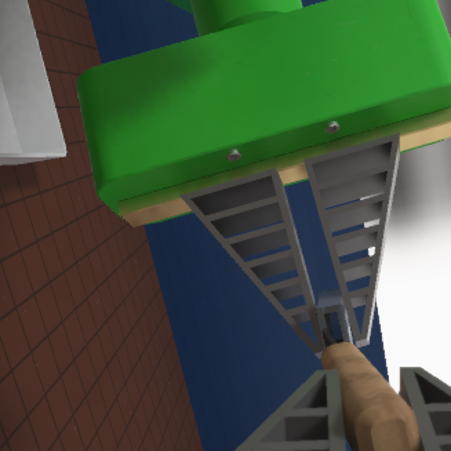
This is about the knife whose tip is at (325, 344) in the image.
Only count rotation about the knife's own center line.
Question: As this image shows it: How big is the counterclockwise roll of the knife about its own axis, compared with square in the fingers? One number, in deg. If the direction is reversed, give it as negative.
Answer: 11
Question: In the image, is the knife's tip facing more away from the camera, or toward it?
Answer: away
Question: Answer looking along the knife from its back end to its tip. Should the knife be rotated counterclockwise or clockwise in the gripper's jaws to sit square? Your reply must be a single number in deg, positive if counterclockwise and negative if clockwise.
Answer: -11
